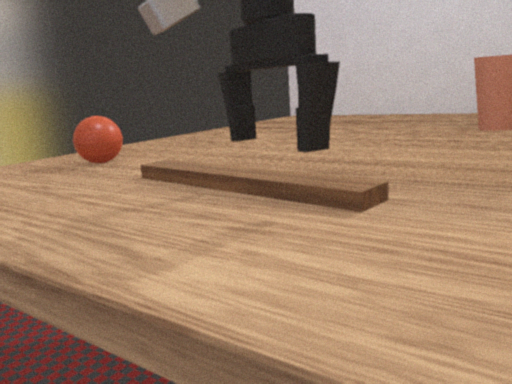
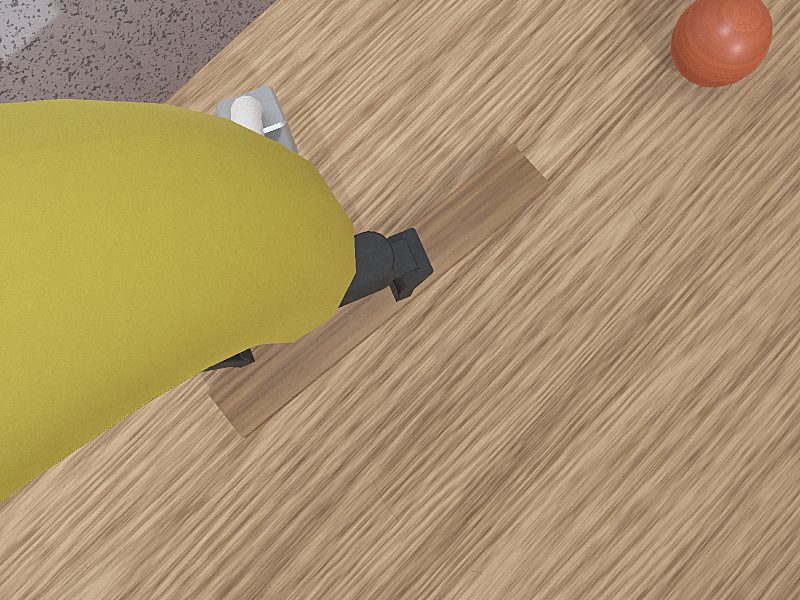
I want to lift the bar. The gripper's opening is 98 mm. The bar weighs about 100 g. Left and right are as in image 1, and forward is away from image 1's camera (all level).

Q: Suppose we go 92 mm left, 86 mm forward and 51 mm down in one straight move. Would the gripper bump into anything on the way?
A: Yes
